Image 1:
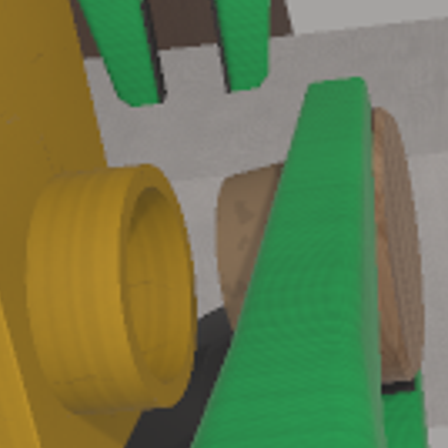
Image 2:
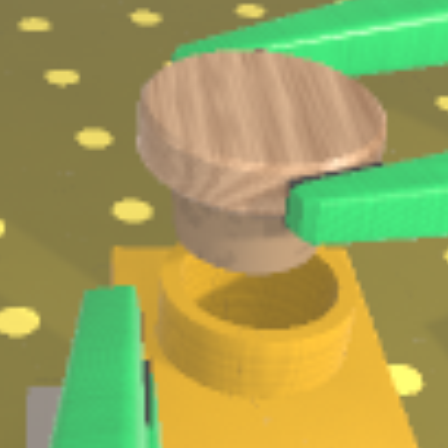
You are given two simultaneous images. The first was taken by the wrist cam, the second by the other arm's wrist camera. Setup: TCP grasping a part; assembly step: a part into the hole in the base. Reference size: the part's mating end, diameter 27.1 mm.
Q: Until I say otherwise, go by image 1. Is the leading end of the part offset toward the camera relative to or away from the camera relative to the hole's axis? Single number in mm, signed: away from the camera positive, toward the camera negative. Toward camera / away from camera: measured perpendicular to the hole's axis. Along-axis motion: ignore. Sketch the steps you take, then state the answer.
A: Image 1: leading end at (239, 259), hole at (161, 284)
Image 2: leading end at (246, 230), hole at (259, 279)
Let g be the gap along the axis, d the offset away from image 1's camera, and s the offset downward in image 1
s ≈ -2.3 mm
In image 1 it looks 11.0 mm out along the axis: 0.95 g + 0.3 d = 11.0
In image 2 it looks -3.2 mm across the axis (right is positive): -0.98 d + 0.17 s = -3.2
Solving: g = 10.7 mm, d = 2.9 mm
So: +2.9
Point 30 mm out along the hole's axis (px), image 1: (374, 263)
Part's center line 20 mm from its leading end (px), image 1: (379, 244)
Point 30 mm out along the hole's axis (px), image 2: (281, 123)
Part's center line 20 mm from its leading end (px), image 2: (261, 123)
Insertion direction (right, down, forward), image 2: [-0.07, 0.79, 0.61]
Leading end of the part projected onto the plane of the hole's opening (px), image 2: (240, 283)
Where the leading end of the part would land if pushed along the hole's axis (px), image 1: (165, 267)
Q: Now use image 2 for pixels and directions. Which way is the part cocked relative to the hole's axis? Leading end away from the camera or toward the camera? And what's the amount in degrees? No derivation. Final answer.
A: 0 degrees
